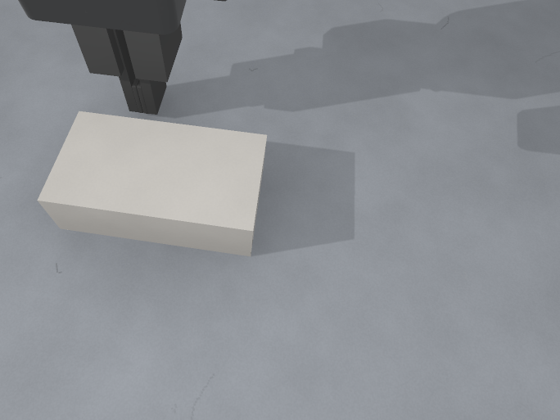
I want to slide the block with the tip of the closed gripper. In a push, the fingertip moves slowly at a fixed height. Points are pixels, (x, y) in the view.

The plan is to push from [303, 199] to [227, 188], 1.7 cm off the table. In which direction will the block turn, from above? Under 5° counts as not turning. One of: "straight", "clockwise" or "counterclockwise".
straight
